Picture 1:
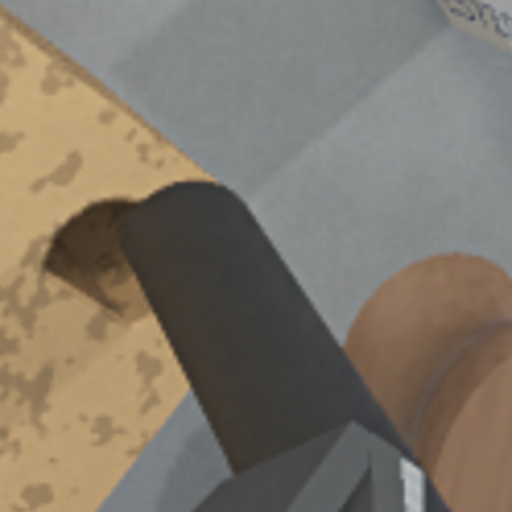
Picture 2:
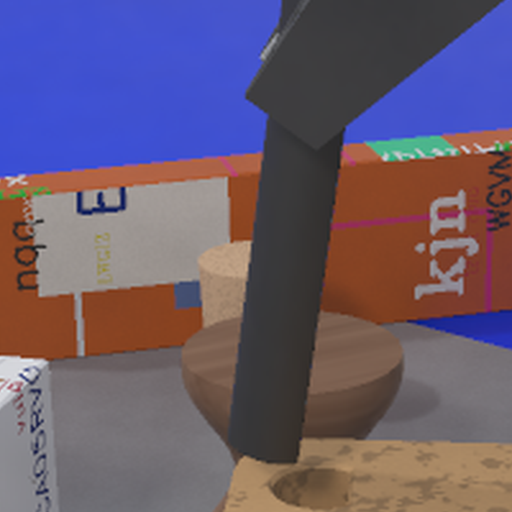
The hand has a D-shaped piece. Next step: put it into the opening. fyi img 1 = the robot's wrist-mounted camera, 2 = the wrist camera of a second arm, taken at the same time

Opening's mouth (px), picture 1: (115, 268)
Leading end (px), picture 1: (187, 241)
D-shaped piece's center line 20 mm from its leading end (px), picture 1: (247, 346)
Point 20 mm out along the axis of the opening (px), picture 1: (186, 349)
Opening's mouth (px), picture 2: (320, 484)
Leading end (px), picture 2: (273, 443)
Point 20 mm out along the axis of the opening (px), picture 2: (318, 358)
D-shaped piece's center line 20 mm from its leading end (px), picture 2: (290, 317)
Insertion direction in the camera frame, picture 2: [0.06, 0.95, 0.32]
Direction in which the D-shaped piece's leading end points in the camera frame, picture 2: [-0.08, 0.94, 0.34]
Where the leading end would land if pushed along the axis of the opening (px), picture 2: (274, 479)
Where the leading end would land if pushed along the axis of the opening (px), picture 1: (167, 221)

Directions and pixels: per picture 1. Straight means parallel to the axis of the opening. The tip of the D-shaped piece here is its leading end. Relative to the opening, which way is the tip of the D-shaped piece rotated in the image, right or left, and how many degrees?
Right, 6 degrees

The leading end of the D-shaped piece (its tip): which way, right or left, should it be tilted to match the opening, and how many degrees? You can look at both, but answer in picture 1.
Left, 6°

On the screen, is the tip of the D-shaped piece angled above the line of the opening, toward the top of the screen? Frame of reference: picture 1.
Yes

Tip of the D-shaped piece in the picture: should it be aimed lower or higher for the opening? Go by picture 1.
lower

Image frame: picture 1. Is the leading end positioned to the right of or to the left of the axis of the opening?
Right

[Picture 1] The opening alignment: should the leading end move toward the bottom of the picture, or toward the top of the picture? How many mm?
Down, 4 mm

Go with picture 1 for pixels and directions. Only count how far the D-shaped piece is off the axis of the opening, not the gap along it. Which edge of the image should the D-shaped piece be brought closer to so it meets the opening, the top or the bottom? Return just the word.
bottom

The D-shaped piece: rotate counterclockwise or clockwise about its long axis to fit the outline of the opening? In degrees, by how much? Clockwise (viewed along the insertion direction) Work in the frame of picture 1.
0 degrees

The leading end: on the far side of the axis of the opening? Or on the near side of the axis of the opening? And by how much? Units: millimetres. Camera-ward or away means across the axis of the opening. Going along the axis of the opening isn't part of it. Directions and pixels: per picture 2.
Far side, 2 mm

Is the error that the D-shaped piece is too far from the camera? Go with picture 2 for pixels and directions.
Yes
